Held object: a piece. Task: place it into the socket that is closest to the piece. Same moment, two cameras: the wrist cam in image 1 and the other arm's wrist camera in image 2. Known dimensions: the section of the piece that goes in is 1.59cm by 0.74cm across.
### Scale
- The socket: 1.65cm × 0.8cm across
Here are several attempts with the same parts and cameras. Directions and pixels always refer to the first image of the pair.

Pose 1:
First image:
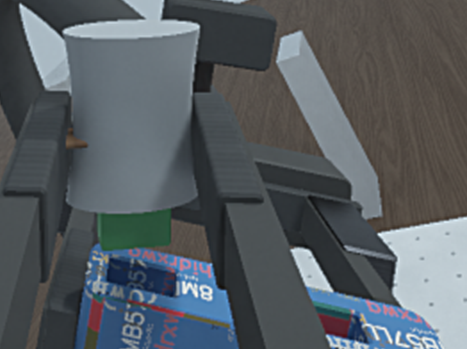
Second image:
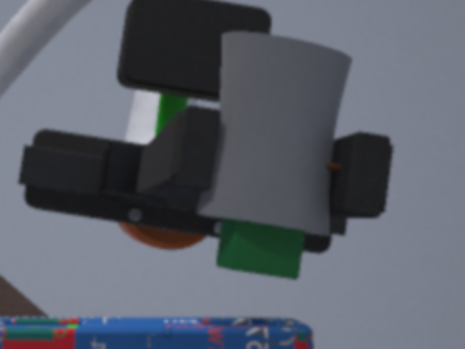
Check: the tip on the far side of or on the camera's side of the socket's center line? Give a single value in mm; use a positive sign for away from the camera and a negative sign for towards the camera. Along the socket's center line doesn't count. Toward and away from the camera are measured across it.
-2.1

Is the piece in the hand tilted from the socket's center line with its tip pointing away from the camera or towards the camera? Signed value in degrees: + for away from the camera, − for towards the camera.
0

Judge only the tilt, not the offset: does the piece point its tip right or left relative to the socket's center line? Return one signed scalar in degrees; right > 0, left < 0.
10

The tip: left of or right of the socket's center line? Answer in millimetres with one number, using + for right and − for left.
-3.5
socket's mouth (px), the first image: [142, 275]
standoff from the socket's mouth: 9.9 mm

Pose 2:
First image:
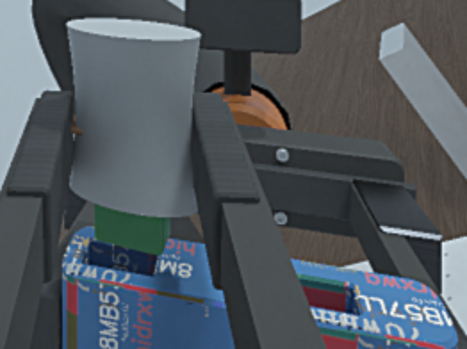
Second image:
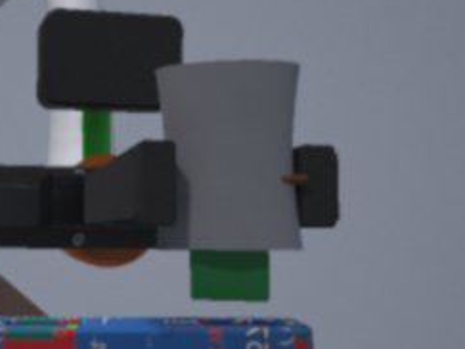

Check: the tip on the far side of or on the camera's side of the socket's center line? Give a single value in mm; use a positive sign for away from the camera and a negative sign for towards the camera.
-0.2

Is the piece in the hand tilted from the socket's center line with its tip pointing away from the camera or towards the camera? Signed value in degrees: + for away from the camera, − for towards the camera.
0

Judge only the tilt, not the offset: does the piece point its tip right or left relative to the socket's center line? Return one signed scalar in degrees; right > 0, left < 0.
1

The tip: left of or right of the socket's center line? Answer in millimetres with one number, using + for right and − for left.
2.7
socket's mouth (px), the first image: [120, 256]
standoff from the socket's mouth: 4.6 mm

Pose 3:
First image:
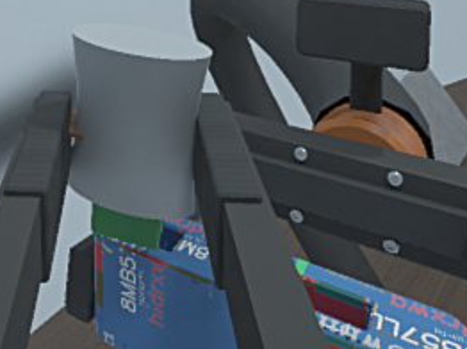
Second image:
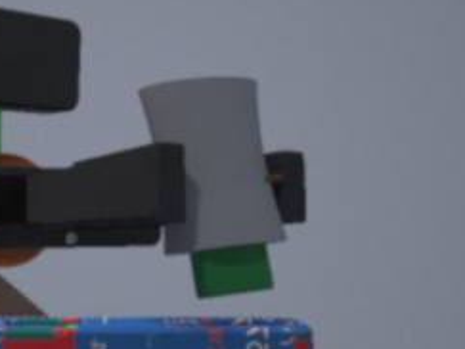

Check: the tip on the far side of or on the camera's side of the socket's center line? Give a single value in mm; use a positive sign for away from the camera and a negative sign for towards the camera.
-7.7

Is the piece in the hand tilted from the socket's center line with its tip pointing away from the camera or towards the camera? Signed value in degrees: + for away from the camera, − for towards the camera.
9

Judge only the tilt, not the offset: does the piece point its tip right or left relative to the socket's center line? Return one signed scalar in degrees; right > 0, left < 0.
-4

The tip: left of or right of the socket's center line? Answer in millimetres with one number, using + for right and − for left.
-4.9
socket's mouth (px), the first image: [147, 229]
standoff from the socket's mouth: 4.8 mm

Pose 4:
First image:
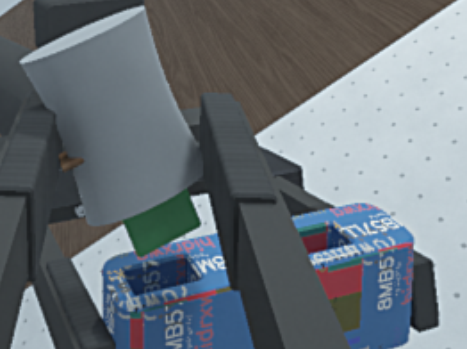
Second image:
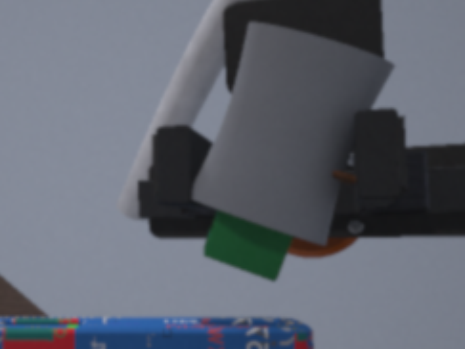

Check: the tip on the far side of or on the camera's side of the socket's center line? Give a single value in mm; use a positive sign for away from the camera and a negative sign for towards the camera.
-2.3

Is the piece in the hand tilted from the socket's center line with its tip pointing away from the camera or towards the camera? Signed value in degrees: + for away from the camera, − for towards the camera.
-1

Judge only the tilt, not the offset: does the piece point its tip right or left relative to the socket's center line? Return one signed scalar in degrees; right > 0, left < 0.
22

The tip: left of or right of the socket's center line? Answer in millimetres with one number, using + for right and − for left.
1.0
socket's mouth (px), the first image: [161, 273]
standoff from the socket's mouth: 11.4 mm

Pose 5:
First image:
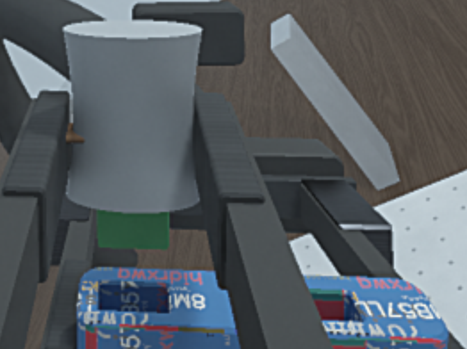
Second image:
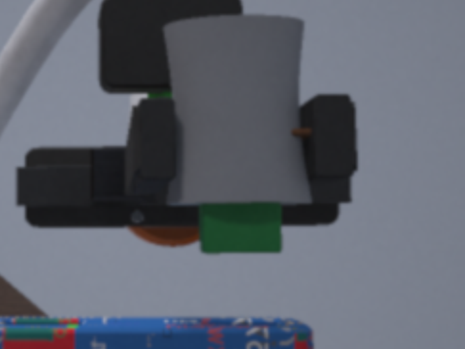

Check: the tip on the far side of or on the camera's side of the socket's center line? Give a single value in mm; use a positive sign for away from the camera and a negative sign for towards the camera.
0.0

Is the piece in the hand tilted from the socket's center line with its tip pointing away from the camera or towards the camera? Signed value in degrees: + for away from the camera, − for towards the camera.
0

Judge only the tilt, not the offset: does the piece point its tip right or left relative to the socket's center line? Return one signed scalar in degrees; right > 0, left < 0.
0

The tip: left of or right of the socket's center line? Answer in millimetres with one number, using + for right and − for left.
0.0
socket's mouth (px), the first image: [133, 296]
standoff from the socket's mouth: 14.3 mm
